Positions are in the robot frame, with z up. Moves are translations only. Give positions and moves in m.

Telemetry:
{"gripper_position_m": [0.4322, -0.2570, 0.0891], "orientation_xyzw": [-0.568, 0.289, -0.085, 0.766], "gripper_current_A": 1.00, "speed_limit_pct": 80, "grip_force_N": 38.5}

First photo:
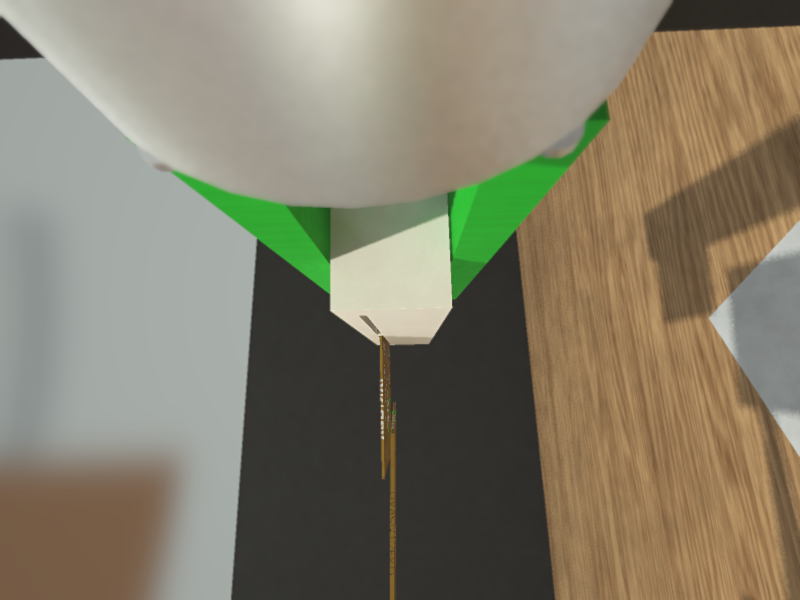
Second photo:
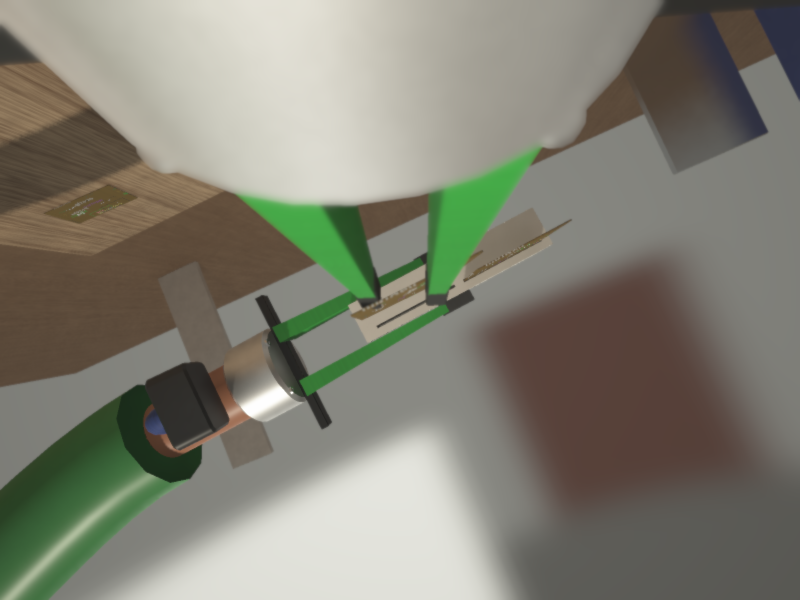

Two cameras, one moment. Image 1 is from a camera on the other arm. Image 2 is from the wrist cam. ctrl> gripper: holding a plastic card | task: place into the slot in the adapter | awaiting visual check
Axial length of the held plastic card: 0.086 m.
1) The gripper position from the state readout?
[0.4322, -0.2570, 0.0891]
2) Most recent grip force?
38.5 N
